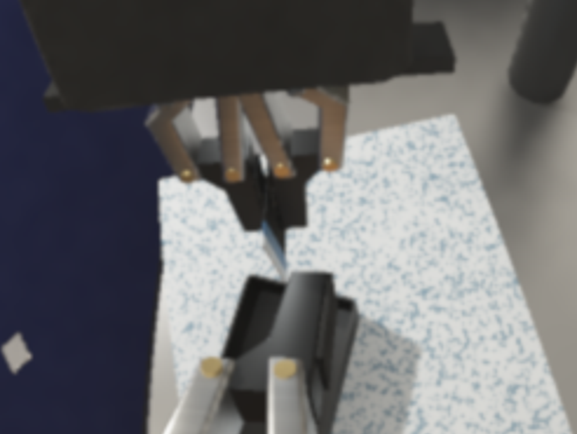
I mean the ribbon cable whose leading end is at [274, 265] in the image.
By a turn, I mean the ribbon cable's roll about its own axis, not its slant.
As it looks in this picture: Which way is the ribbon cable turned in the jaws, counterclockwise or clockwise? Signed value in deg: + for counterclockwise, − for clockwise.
9
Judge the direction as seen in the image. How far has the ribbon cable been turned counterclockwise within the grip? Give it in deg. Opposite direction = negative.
9
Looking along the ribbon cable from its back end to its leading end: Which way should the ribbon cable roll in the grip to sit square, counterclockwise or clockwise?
Counterclockwise
